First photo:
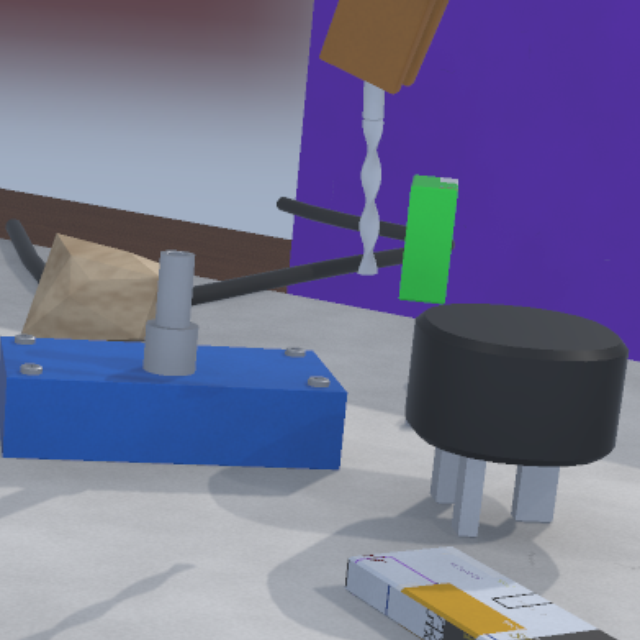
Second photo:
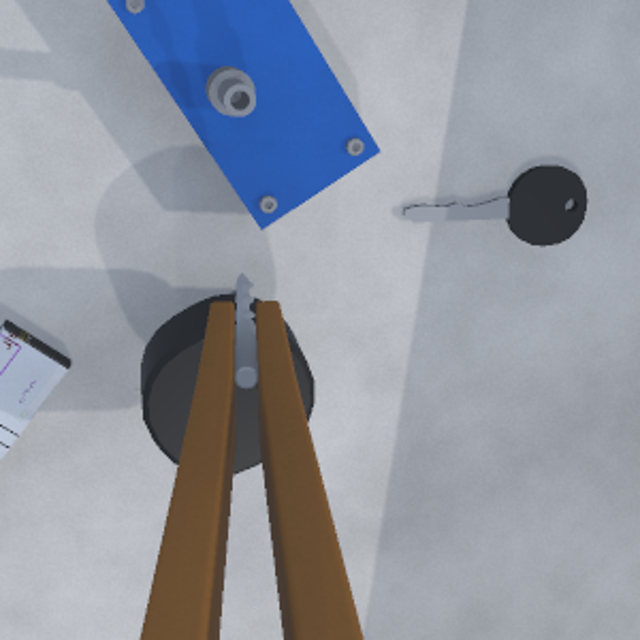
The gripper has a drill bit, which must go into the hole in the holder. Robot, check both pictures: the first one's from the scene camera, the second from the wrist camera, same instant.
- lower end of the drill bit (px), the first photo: [367, 273]
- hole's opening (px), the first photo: [177, 253]
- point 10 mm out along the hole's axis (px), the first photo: [181, 208]
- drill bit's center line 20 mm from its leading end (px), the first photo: [370, 180]
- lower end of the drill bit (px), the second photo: [244, 280]
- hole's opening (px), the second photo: [240, 100]
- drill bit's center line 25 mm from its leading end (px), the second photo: [245, 314]
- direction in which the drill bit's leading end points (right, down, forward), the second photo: [0.01, -0.23, 0.97]
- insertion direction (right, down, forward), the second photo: [-0.12, -0.25, 0.96]
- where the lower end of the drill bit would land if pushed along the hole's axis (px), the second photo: [243, 277]
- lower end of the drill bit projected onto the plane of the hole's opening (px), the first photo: [366, 283]
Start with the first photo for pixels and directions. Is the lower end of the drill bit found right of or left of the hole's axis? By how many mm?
41.2 mm right
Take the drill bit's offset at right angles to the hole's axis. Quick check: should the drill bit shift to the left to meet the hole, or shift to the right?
It should shift to the left.
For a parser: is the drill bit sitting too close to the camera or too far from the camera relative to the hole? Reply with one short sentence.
It is too close to the camera.
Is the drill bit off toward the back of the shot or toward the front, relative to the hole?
Toward the front
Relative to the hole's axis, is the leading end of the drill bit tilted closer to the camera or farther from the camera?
farther
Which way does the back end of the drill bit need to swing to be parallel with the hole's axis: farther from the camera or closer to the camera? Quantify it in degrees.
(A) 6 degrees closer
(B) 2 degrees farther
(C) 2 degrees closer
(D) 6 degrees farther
D
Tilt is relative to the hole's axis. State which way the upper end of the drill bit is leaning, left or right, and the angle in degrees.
Left, 4 degrees
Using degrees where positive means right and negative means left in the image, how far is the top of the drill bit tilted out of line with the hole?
-4°
